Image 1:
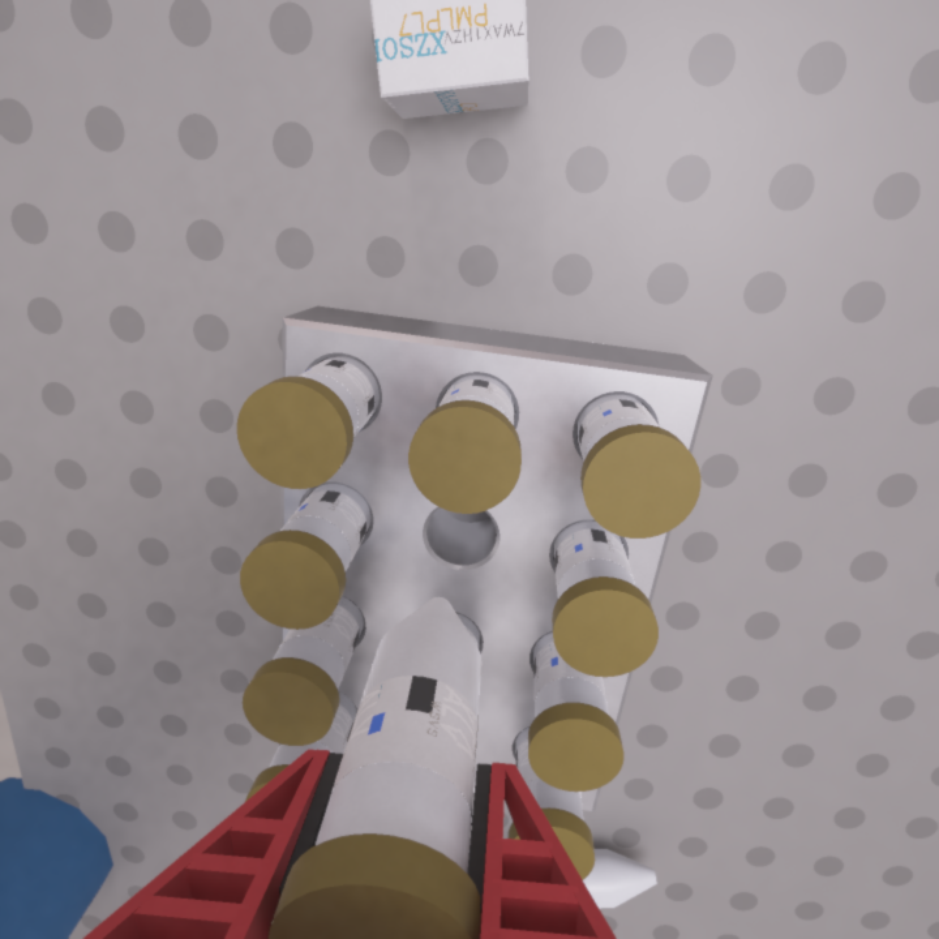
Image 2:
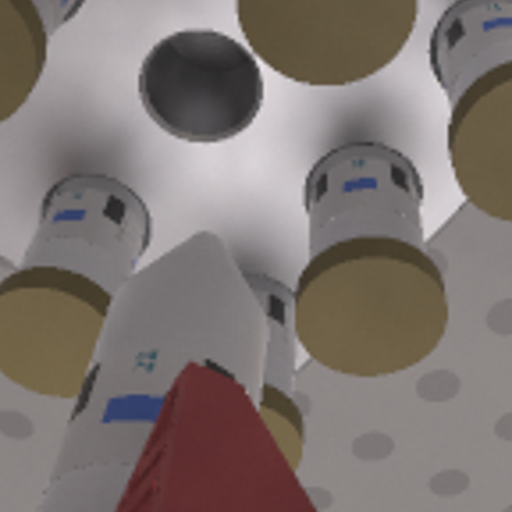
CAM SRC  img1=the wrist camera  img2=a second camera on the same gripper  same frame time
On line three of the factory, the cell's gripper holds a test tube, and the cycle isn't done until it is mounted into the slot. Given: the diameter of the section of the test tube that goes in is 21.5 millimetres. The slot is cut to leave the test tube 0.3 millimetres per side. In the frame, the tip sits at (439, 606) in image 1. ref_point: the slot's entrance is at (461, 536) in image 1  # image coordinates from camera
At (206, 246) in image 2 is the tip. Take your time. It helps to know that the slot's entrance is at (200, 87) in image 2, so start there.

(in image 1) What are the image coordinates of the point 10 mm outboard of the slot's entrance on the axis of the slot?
(457, 551)
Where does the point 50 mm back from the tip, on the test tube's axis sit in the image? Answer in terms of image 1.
(404, 791)
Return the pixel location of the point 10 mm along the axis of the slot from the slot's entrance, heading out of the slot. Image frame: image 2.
(194, 110)
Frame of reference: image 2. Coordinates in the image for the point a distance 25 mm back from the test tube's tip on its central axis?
(181, 355)
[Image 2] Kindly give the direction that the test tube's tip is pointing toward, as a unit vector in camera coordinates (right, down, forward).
[0.11, -0.36, 0.93]
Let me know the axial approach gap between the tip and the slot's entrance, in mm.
49.7 mm
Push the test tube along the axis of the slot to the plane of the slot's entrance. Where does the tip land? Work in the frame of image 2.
(233, 102)
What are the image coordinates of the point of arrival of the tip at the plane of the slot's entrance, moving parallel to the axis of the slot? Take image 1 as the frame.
(459, 515)
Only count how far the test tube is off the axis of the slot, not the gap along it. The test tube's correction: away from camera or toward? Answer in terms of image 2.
Toward the camera.
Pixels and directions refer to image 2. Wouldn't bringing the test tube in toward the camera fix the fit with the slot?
Yes
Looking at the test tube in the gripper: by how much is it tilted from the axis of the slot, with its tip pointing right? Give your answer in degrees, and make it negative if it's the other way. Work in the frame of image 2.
+1
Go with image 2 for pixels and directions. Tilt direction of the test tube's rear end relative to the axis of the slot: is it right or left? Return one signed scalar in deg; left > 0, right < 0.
+1
